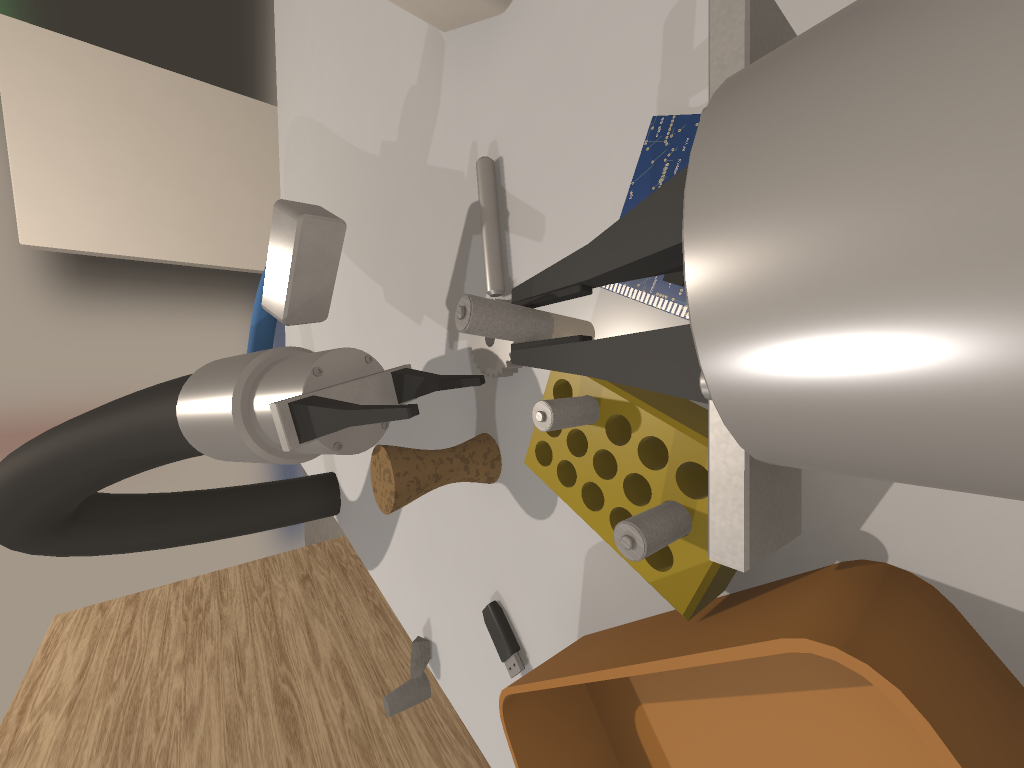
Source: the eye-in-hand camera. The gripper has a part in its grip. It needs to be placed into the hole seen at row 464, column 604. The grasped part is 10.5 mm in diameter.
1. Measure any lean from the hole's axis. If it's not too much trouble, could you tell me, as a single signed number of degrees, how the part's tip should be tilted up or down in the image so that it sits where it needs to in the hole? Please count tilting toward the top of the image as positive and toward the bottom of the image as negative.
+8°

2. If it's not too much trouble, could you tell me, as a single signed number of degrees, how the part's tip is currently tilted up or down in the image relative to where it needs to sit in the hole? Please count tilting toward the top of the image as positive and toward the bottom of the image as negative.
-8°

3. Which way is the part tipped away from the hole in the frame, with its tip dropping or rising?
dropping

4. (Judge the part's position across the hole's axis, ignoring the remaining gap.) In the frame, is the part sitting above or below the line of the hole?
Above

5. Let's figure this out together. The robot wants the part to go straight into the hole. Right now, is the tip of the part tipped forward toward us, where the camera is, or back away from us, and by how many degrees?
Forward toward us, 4 degrees.

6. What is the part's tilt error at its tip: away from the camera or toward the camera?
The tip is off by 4° toward the camera.

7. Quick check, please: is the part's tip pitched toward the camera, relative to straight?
Yes

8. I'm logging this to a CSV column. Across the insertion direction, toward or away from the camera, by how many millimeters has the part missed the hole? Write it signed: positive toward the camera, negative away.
8.3
